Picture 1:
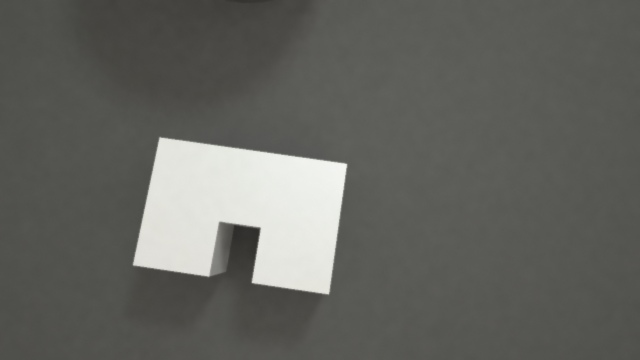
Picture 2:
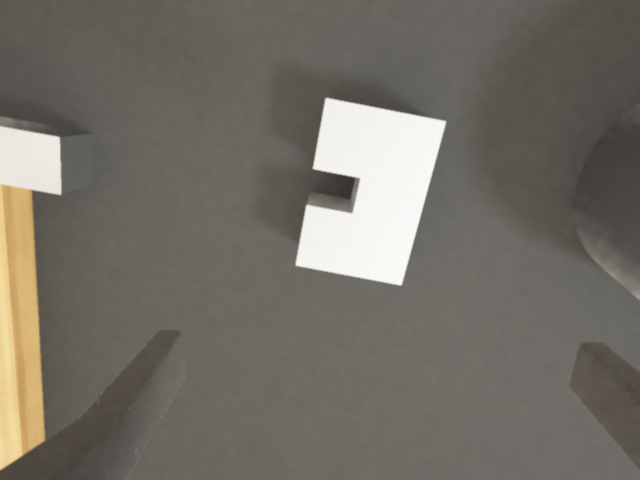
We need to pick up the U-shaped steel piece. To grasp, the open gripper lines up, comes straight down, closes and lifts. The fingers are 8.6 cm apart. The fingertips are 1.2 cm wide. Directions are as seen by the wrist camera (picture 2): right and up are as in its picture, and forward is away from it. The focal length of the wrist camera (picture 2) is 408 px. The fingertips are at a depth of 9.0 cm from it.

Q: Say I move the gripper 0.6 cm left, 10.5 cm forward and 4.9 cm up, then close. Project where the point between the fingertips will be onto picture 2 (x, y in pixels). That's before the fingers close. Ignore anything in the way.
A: (334, 193)

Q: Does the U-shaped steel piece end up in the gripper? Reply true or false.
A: true
